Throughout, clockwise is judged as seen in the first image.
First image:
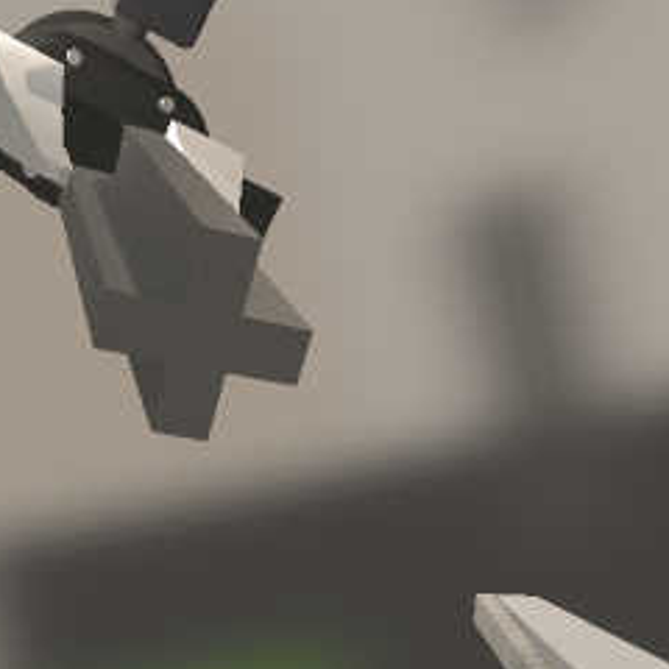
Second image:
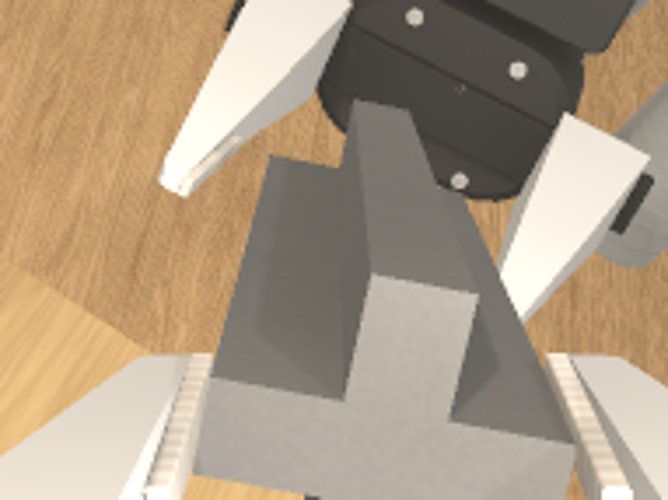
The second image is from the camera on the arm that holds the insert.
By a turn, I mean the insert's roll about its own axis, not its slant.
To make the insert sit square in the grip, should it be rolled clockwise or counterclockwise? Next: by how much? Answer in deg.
11.6° clockwise
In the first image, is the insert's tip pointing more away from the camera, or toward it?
toward
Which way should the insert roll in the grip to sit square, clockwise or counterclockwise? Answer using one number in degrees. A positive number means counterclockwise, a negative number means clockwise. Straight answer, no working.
-11.6
